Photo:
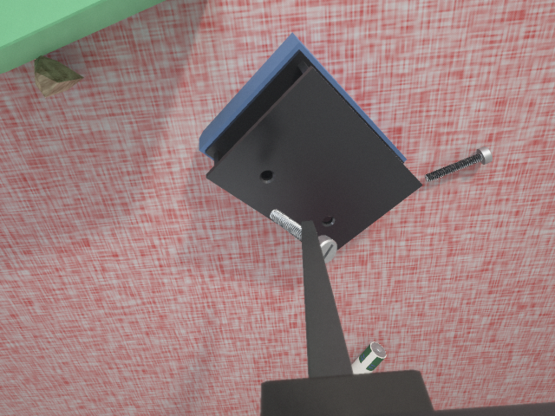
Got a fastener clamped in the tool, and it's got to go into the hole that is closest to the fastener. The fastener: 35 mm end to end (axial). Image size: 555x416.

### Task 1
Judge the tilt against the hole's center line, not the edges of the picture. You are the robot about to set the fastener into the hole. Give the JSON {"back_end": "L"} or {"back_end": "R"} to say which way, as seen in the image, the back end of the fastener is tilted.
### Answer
{"back_end": "R"}
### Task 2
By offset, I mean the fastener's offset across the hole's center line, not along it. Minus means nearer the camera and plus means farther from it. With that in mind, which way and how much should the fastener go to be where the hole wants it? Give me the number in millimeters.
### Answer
-4.9 mm
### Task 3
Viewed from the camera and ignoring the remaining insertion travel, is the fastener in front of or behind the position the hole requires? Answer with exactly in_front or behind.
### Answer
behind
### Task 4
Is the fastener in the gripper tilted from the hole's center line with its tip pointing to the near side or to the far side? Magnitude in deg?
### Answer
Far side, 8°
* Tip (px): (274, 214)
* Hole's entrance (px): (267, 176)
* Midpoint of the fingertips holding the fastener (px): (308, 239)
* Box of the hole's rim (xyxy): [261, 171, 273, 181]
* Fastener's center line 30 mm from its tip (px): (318, 246)
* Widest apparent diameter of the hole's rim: 12 px
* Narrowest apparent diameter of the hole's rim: 10 px
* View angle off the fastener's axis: 40°
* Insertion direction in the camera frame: [-0.17, -0.63, 0.76]
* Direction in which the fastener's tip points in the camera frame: [-0.53, -0.36, 0.77]
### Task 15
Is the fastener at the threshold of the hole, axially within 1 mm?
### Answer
No
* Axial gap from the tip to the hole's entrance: 20.6 mm
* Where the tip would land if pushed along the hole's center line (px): (267, 185)
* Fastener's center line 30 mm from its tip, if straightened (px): (288, 268)
